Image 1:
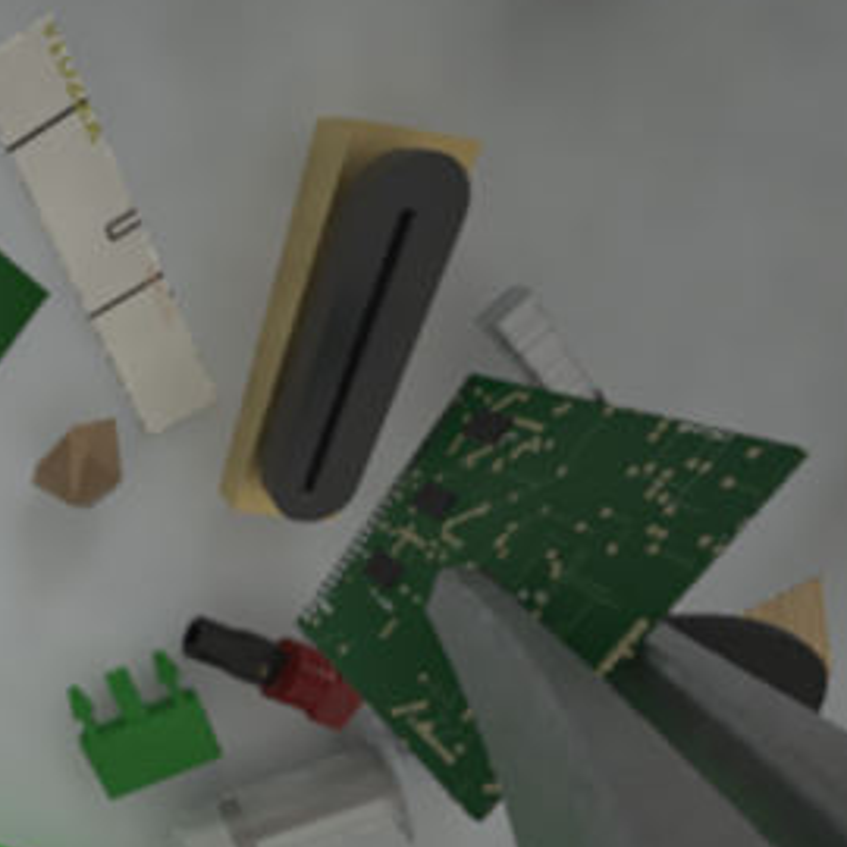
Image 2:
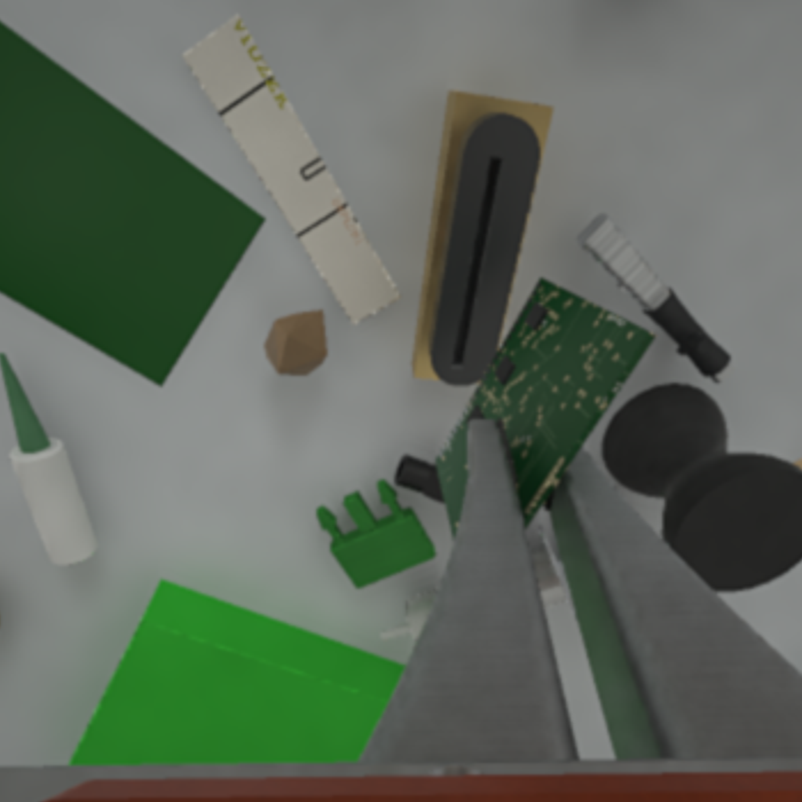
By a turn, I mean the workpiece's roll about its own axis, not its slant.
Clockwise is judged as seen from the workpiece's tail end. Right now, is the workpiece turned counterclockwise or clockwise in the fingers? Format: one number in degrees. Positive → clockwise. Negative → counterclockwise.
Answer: +29

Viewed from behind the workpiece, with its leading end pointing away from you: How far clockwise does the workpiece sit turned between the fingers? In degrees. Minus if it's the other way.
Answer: +29
